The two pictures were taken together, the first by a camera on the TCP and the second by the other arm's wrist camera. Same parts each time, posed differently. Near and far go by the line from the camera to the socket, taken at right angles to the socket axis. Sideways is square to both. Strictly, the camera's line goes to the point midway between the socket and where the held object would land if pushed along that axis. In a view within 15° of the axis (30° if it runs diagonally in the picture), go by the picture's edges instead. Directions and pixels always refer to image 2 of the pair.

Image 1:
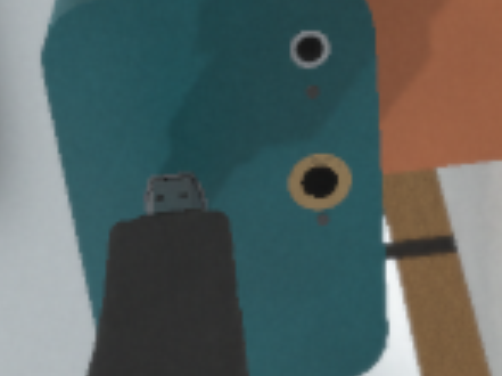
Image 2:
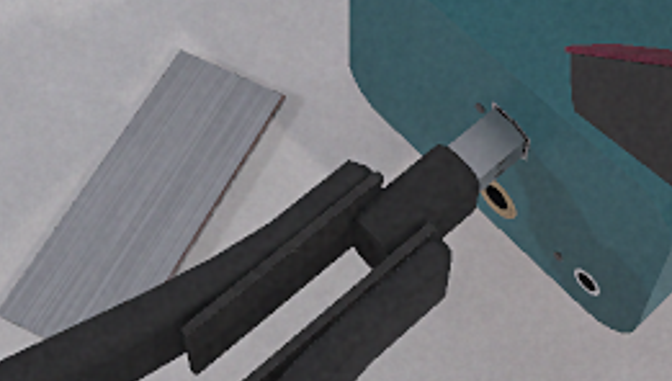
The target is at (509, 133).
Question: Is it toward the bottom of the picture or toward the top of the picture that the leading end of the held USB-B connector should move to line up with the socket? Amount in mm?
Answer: 0.0 mm
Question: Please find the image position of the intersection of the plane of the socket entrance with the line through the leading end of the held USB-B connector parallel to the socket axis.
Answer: (509, 133)

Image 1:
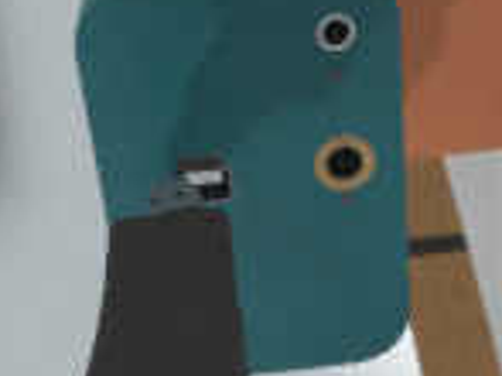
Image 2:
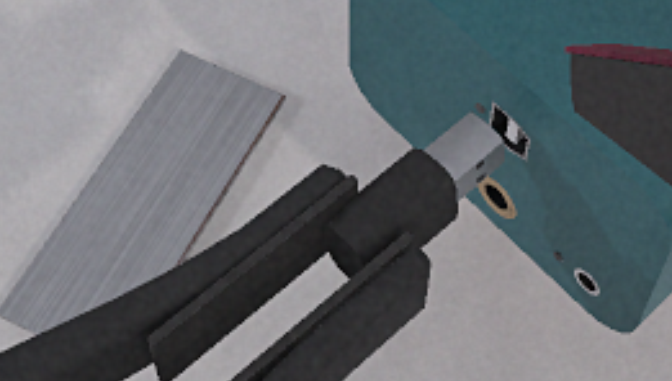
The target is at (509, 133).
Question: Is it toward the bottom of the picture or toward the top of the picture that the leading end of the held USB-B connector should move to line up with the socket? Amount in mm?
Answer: 1.5 mm down
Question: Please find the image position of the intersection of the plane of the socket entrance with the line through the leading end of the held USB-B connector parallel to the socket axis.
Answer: (511, 119)

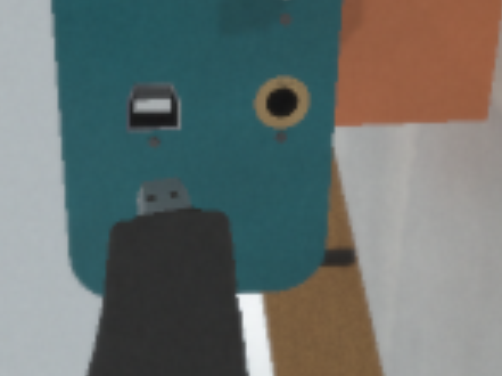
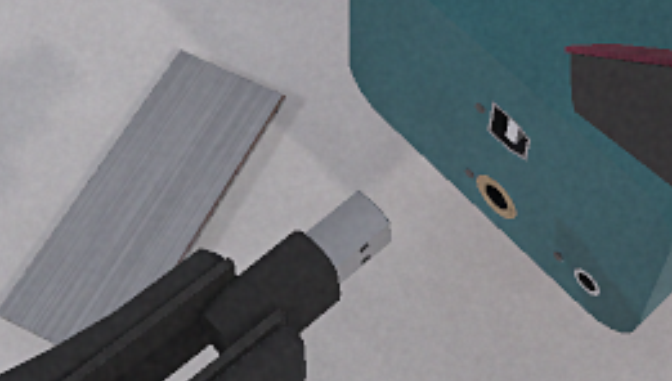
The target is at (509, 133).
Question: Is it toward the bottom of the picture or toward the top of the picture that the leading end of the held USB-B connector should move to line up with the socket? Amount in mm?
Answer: 3.3 mm down
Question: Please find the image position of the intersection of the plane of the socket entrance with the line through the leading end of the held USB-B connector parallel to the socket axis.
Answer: (494, 119)

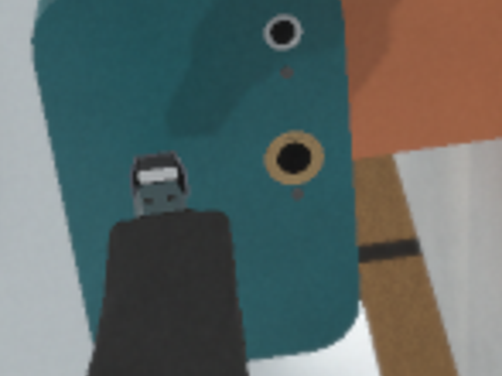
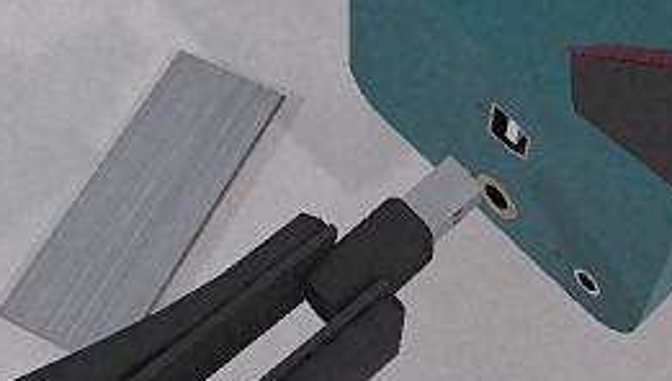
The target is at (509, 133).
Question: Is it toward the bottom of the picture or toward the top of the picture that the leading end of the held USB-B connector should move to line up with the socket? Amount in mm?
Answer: 1.3 mm up
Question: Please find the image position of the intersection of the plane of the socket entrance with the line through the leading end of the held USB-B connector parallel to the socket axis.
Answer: (515, 138)

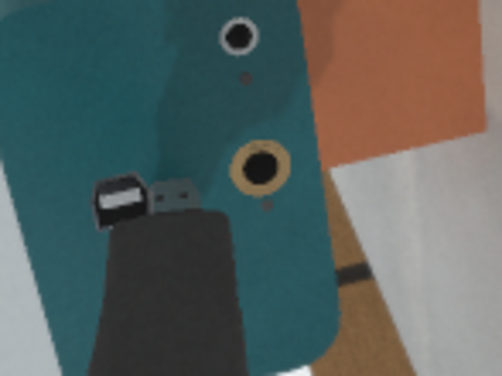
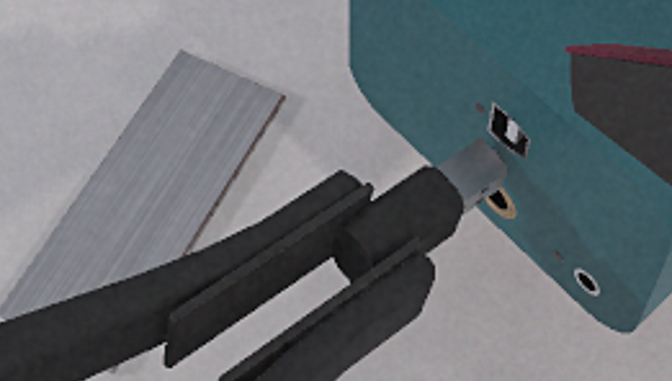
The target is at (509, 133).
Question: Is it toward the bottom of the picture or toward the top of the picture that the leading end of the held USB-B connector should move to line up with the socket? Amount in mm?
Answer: 2.0 mm up
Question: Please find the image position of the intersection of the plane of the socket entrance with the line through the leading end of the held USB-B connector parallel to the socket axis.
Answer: (501, 154)

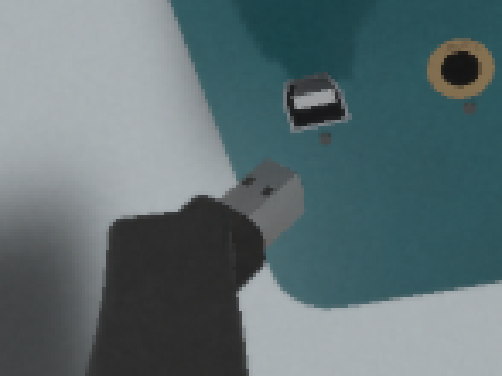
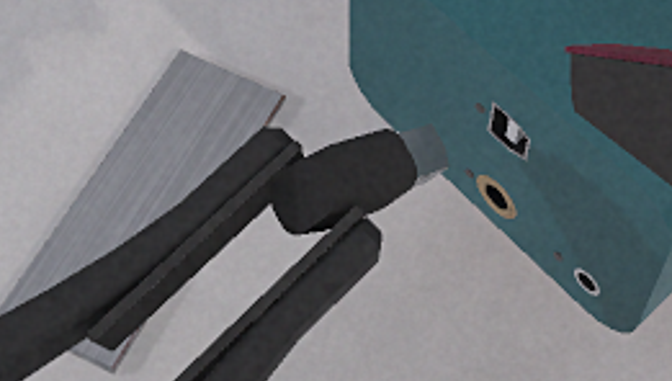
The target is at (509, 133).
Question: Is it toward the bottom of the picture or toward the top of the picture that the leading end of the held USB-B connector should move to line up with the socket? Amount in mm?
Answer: 5.8 mm down
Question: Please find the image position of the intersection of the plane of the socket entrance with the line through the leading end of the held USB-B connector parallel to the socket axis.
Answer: (492, 101)
